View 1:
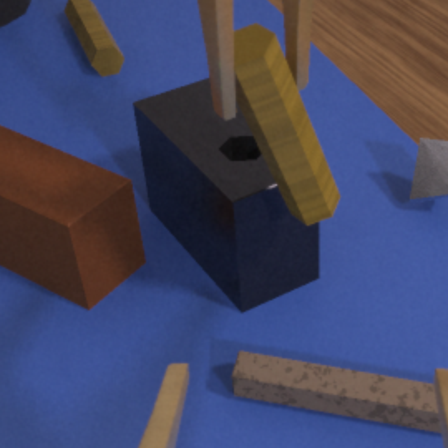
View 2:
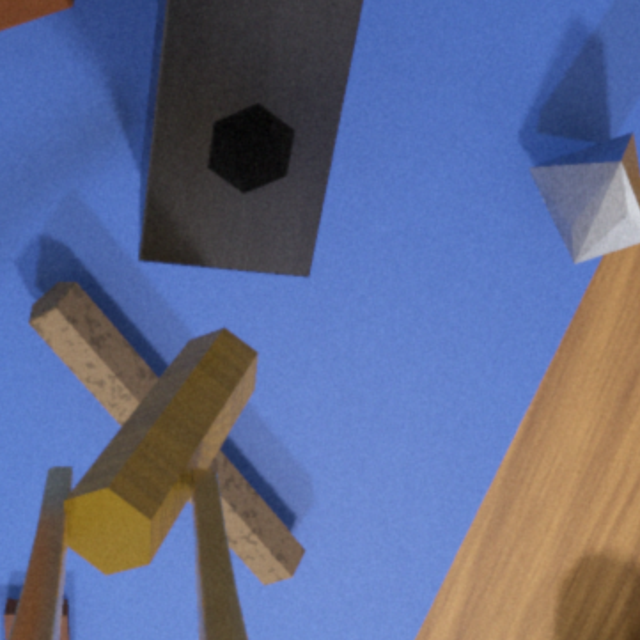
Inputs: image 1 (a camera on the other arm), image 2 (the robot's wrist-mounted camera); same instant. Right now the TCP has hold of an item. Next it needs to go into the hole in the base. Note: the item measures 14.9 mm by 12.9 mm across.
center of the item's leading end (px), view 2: [222, 364]
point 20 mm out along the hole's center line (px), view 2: [261, 191]

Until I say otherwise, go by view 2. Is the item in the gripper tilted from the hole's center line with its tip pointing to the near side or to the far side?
far side
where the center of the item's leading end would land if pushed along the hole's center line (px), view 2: [221, 358]
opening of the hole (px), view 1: [243, 148]
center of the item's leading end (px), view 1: [315, 204]

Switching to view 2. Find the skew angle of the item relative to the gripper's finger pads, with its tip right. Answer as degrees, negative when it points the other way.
19.8

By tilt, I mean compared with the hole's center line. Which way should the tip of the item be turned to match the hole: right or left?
Left

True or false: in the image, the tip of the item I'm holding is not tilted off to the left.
True
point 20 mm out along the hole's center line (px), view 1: [239, 90]
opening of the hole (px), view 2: [250, 149]
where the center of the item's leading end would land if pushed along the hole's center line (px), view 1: [315, 212]

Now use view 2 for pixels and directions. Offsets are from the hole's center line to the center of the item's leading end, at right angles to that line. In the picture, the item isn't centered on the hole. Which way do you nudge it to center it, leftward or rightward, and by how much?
Rightward, 10.9 mm

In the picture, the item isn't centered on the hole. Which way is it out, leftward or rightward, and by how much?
Leftward, 10.9 mm
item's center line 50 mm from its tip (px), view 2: [124, 507]

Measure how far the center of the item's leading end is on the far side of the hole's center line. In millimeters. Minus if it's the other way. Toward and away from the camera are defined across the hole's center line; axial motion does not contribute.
37.5

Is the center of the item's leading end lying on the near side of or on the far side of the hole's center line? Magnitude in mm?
far side, 37.5 mm

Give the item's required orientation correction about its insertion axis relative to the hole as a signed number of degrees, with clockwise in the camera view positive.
4.6°
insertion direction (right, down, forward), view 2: [0.01, -0.53, 0.85]
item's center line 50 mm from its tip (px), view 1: [255, 67]
